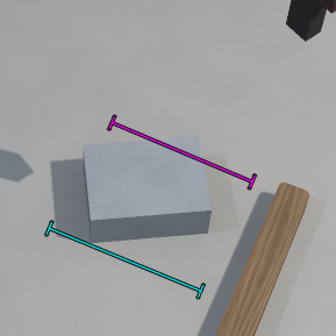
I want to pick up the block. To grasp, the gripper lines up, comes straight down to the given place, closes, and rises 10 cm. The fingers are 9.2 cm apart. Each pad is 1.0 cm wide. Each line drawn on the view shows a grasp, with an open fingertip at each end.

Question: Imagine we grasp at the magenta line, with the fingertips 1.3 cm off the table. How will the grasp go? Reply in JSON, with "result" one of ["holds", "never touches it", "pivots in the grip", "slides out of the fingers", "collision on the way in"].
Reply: {"result": "slides out of the fingers"}
